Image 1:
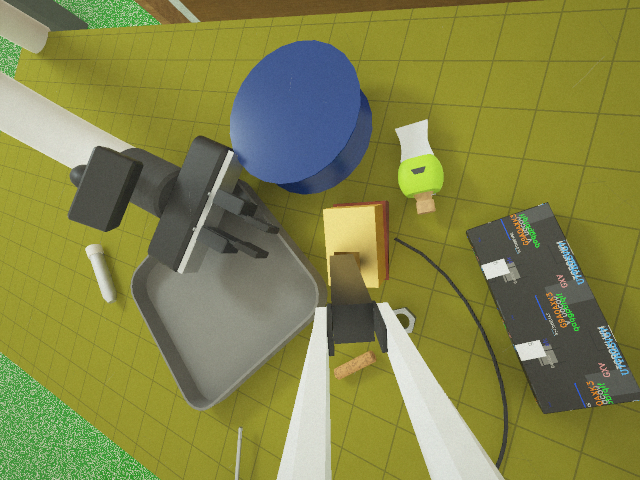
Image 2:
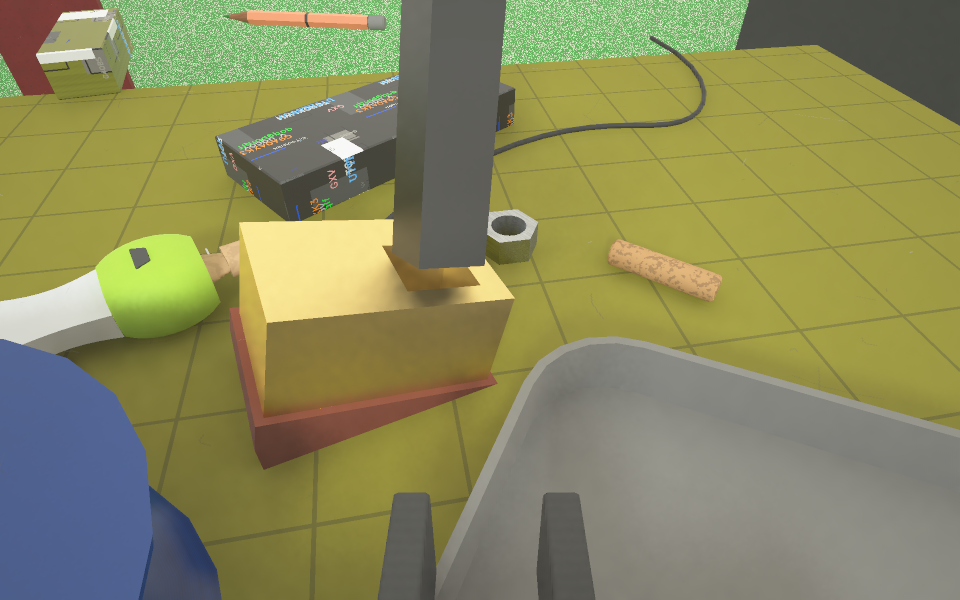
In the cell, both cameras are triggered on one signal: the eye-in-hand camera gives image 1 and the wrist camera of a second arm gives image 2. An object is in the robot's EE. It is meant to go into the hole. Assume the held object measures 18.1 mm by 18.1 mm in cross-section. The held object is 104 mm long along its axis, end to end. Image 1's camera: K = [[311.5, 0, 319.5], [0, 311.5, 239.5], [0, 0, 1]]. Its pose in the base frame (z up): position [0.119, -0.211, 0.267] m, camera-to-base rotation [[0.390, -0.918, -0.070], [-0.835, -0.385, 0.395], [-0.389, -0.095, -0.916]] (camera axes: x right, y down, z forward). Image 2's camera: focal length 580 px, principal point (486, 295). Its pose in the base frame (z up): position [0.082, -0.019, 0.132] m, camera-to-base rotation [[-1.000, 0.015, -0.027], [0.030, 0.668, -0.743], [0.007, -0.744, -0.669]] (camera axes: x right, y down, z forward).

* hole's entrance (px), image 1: (347, 265)
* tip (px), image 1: (341, 266)
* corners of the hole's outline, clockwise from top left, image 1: (333, 252), (359, 252), (360, 278), (335, 277)
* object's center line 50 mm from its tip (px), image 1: (345, 286)
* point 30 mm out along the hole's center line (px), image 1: (334, 275)
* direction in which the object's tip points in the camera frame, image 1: [0.02, -0.16, 0.99]
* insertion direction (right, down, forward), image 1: [0.38, -0.16, 0.91]
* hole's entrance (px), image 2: (430, 265)
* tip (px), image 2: (437, 259)
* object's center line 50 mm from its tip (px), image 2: (449, 53)
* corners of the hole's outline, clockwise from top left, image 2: (381, 245), (450, 242), (480, 285), (407, 291)
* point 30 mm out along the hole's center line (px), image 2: (453, 162)
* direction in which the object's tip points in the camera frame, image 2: [-0.08, 0.96, 0.27]
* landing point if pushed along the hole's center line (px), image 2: (434, 271)
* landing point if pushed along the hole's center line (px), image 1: (343, 264)
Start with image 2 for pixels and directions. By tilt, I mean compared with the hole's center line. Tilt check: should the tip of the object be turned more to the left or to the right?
left
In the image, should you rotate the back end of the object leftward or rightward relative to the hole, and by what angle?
Rightward, 9°
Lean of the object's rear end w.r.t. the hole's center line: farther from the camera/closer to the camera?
farther
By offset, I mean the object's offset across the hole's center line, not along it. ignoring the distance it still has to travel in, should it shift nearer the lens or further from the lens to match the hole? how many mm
further from the lens, 2.7 mm
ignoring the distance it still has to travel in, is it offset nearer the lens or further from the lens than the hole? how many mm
nearer the lens, 2.7 mm
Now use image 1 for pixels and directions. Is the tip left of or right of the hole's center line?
left
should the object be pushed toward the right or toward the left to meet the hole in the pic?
toward the right
